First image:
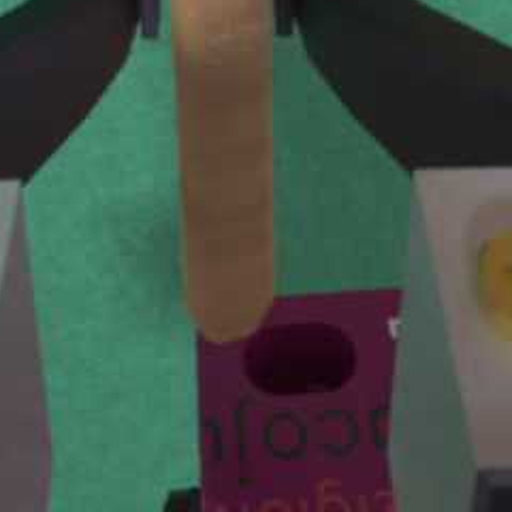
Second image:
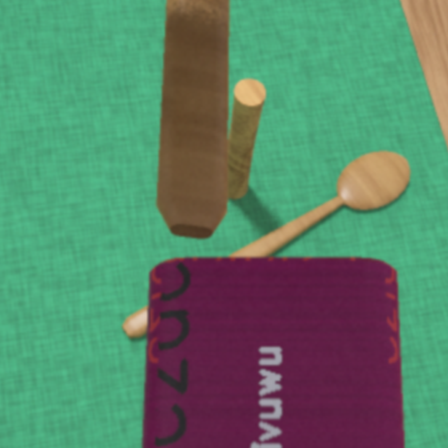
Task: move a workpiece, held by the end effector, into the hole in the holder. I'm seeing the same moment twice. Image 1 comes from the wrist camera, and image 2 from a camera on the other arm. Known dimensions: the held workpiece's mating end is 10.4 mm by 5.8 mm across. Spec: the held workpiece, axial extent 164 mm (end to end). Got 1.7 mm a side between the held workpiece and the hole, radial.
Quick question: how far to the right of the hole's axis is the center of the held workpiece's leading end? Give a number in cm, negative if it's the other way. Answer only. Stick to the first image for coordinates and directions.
-0.80
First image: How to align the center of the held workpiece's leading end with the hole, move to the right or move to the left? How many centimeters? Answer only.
0.80 cm right
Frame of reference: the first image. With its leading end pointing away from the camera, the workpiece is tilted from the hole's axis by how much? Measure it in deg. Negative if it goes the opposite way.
-7
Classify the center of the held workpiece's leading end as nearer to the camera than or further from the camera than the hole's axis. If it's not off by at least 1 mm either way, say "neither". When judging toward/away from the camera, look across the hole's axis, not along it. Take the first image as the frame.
nearer
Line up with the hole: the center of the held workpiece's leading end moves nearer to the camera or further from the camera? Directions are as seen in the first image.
further
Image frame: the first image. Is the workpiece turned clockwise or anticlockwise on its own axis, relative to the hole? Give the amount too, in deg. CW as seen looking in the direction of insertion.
16° anticlockwise
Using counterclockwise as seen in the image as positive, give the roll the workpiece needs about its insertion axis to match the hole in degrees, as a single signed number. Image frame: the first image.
-16
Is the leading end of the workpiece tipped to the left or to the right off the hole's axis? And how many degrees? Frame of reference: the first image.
2° right
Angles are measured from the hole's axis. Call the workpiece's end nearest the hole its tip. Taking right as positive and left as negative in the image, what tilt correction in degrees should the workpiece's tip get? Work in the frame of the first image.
-2°
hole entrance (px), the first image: [299, 357]
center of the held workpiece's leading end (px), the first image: [231, 327]
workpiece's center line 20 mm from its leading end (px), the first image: [226, 180]
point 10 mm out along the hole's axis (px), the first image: [301, 300]
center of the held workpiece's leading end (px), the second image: [191, 231]
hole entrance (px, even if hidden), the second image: [249, 304]
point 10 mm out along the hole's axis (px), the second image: [250, 239]
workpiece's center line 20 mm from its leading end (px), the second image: [194, 118]
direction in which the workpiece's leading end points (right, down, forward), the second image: [0.01, 0.92, -0.39]
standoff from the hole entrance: 1.00 cm
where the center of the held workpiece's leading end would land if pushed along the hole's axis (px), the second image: [189, 297]
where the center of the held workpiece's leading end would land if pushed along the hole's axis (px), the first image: [231, 385]
